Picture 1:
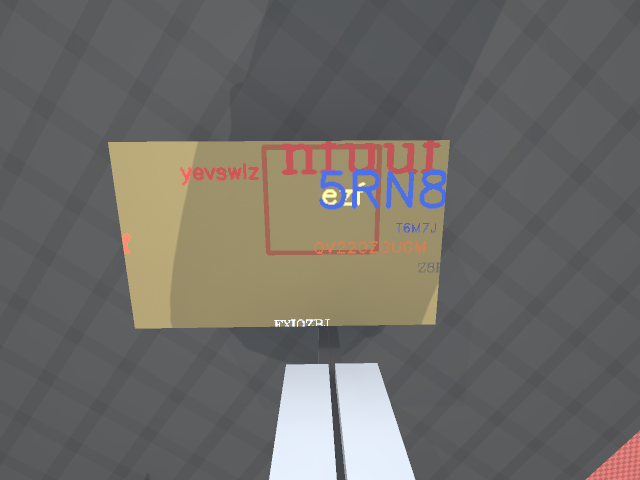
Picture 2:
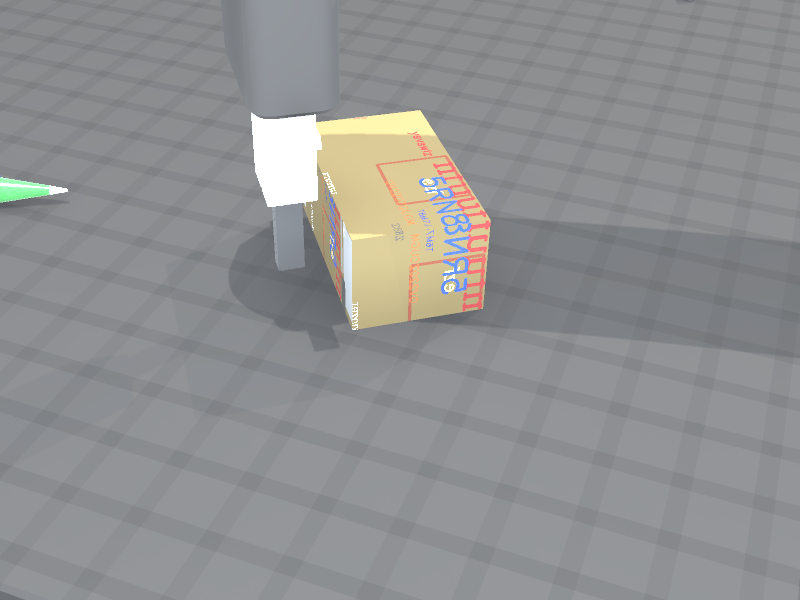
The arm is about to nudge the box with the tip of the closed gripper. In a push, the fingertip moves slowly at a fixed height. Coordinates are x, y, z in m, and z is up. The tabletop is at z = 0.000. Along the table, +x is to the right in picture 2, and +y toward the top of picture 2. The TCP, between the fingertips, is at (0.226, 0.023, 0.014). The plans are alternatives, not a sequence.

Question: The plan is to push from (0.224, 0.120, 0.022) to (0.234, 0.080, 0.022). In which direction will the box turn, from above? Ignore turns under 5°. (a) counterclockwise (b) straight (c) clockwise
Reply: a

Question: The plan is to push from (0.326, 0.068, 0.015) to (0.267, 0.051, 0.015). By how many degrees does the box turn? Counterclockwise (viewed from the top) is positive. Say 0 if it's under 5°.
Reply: 0

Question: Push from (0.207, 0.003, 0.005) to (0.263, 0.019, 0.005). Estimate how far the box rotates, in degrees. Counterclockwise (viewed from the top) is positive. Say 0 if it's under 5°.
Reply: 15

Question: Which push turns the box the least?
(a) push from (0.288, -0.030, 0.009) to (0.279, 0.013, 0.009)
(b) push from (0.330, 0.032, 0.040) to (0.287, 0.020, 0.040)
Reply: (a)

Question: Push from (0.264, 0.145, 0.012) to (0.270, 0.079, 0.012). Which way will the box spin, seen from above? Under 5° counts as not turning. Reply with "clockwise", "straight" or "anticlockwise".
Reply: straight

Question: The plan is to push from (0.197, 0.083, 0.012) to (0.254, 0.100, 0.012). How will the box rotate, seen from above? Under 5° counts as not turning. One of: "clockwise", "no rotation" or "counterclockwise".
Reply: clockwise

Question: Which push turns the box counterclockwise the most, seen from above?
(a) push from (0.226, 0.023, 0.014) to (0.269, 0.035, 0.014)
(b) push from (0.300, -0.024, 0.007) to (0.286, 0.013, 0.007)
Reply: (a)
